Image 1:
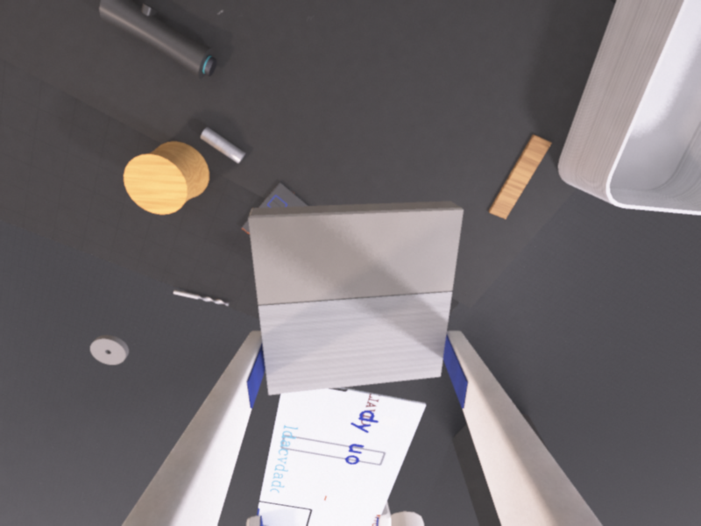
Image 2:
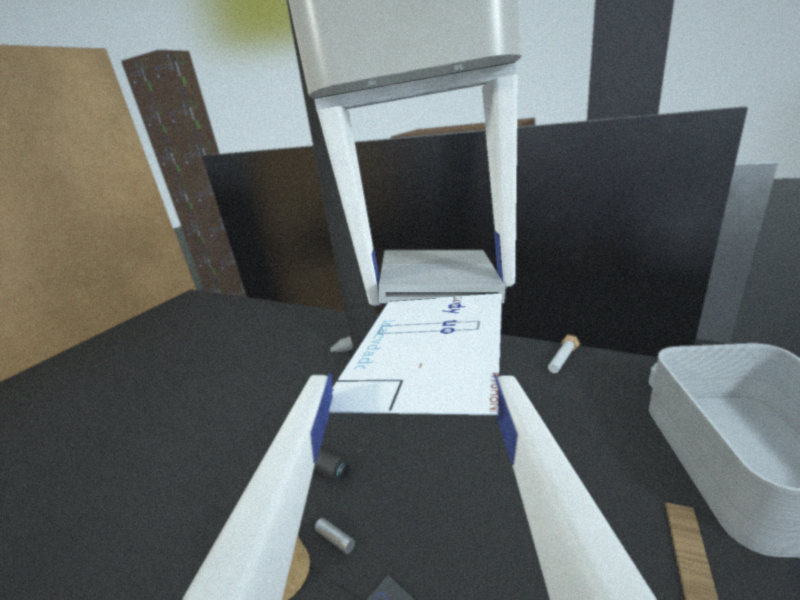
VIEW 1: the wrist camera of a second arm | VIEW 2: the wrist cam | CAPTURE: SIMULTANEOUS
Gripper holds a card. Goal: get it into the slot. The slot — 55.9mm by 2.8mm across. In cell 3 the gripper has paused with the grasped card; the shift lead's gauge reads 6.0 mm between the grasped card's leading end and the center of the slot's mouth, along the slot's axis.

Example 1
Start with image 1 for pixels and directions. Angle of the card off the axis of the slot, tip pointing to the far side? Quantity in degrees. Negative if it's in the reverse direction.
1
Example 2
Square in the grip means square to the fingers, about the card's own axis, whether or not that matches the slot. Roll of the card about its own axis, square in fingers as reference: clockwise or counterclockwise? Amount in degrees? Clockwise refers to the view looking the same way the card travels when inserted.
Counterclockwise, 10 deg
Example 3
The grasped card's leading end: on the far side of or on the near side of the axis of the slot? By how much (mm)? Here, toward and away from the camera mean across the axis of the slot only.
Near side, 0.5 mm
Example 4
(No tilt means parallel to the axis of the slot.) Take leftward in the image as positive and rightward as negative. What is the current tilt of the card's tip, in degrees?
-13°
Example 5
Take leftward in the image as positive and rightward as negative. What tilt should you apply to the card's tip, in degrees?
13°
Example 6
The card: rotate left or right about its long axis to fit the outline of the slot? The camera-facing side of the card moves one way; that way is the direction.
Right
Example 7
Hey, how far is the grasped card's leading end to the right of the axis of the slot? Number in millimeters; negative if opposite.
0.4
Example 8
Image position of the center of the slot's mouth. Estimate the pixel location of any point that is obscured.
[355, 376]
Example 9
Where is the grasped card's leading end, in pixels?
[356, 390]
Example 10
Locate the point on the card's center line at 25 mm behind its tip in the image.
[341, 438]
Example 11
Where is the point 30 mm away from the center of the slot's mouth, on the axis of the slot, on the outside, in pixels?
[354, 435]
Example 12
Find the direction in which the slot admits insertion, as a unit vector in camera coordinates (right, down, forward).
[0.01, -0.91, -0.41]
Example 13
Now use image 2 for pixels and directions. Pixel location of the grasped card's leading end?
[443, 298]
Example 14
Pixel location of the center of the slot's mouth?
[441, 294]
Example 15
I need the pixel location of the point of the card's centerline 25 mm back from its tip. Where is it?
[435, 321]
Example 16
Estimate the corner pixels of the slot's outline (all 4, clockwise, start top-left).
[385, 292], [498, 292], [498, 297], [385, 297]
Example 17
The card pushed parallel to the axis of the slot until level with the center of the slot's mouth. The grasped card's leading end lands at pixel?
[442, 293]
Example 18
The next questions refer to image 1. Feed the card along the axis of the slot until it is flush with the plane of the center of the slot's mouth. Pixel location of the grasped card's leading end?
[356, 377]
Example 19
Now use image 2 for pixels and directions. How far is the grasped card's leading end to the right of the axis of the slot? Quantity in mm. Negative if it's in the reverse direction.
0.4
